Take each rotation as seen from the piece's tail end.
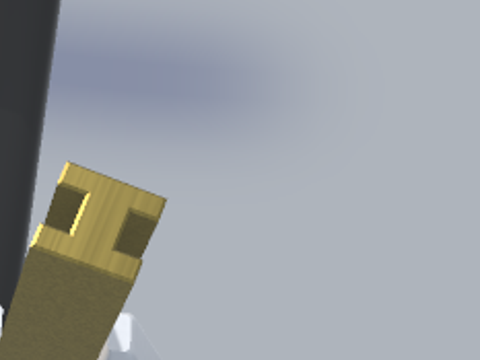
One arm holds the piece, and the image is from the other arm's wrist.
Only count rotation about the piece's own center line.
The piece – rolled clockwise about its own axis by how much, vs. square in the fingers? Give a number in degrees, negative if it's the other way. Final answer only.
-16

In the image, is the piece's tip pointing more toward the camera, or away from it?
toward
